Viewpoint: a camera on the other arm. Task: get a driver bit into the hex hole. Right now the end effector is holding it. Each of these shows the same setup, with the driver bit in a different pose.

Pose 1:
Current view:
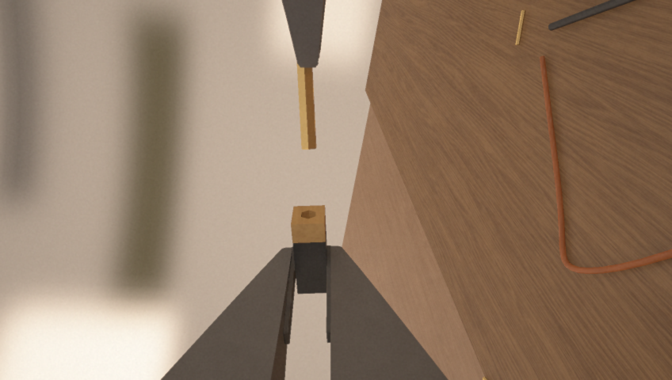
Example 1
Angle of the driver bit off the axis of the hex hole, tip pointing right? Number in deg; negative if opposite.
-0.9
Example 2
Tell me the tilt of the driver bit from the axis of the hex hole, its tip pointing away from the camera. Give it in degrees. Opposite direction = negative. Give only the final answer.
-19.5
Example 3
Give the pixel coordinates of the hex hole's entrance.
(308, 214)
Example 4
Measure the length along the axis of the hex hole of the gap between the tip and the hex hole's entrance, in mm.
19.5 mm

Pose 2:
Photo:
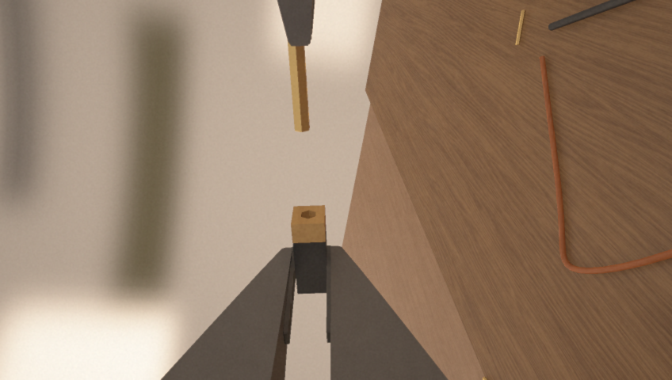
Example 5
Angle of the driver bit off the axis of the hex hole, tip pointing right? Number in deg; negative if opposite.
0.0
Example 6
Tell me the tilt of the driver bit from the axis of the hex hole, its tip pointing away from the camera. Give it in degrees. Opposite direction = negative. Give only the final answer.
0.0
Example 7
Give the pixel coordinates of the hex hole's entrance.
(308, 214)
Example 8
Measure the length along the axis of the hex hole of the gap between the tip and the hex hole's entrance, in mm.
23.9 mm

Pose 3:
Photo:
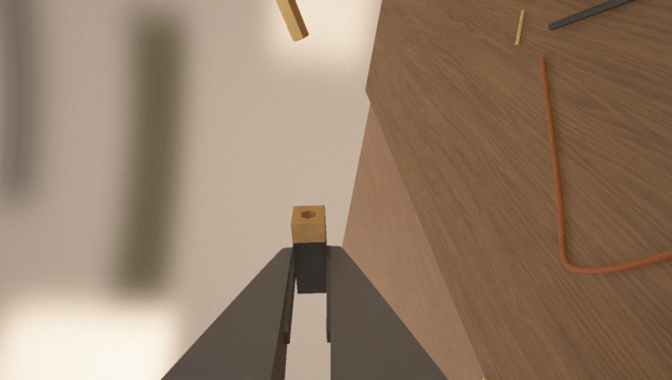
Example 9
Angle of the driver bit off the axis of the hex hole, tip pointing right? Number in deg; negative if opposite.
19.6
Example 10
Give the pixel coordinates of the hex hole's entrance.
(308, 214)
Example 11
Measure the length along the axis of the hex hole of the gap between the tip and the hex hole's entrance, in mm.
44.9 mm

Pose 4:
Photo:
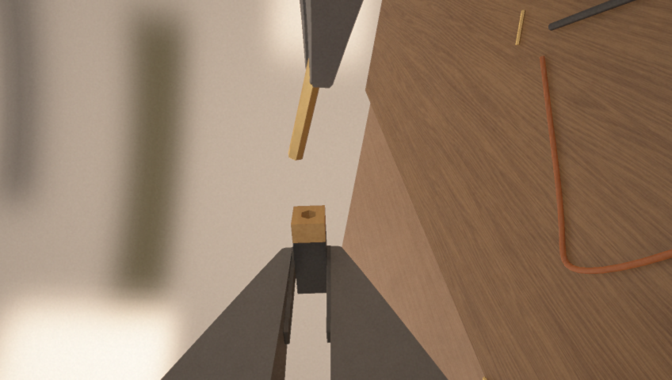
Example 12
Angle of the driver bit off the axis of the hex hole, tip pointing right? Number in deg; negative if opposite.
-15.3
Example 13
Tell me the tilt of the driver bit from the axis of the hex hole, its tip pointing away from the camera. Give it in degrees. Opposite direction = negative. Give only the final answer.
6.5
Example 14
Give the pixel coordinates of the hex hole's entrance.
(308, 214)
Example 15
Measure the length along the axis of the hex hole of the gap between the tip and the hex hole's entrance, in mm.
17.1 mm

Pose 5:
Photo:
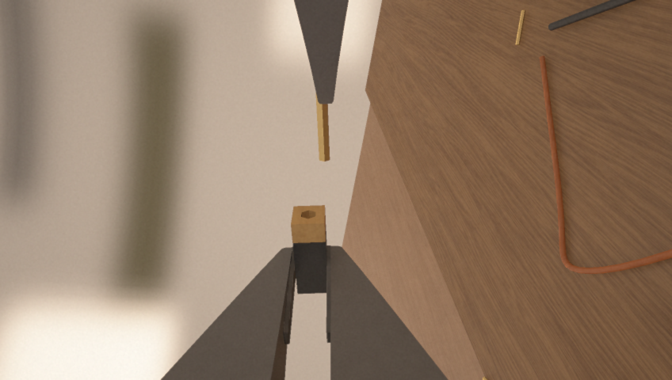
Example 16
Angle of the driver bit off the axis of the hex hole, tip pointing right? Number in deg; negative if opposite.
-0.1
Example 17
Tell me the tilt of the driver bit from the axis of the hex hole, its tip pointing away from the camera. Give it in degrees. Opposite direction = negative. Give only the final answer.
1.0
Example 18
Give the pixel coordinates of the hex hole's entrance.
(308, 214)
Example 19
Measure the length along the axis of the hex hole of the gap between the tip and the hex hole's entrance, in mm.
2.7 mm

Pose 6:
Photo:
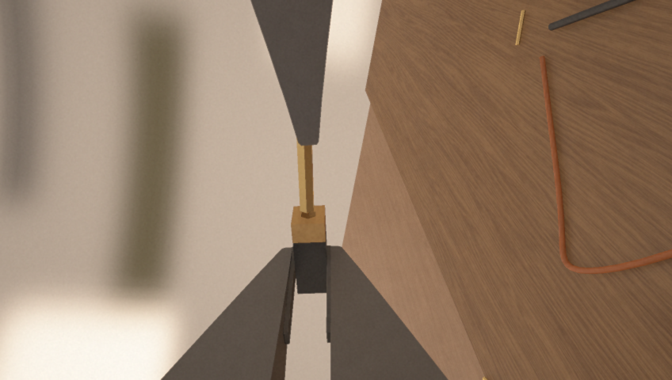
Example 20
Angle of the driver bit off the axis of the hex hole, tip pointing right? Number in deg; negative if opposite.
-1.7
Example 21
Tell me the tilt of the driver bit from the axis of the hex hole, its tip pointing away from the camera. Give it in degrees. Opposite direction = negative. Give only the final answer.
2.1
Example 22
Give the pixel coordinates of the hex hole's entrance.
(308, 214)
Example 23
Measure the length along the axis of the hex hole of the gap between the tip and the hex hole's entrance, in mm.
3.1 mm

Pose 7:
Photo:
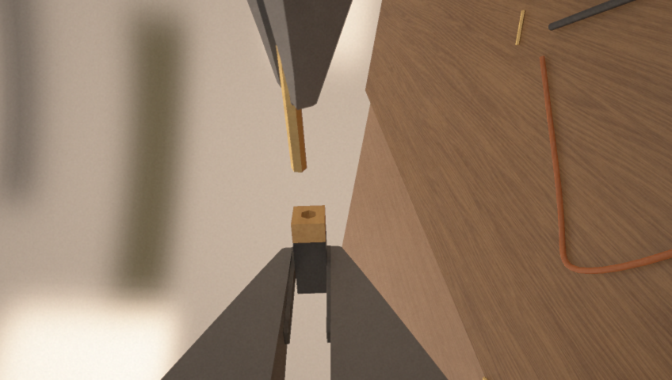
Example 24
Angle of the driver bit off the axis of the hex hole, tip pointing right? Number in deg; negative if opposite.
1.1
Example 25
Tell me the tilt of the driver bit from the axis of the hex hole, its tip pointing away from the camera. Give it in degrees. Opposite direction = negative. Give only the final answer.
15.0
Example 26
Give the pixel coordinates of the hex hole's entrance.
(308, 214)
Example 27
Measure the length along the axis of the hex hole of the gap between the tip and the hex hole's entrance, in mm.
13.8 mm

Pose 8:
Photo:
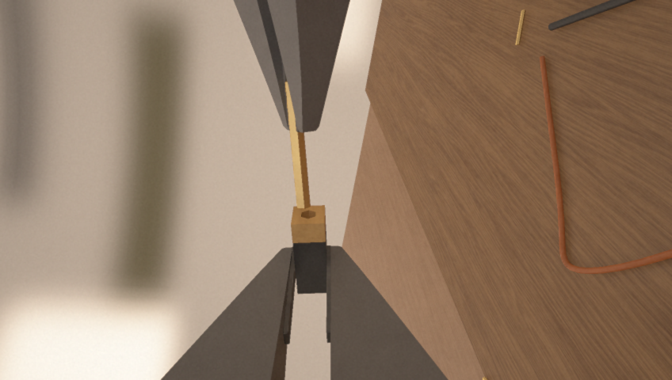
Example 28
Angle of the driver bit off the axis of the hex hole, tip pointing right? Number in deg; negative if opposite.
0.8
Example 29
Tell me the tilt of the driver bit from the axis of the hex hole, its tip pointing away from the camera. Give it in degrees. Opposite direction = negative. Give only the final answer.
-13.7
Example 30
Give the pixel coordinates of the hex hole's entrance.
(308, 214)
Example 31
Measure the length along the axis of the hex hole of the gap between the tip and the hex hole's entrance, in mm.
2.3 mm
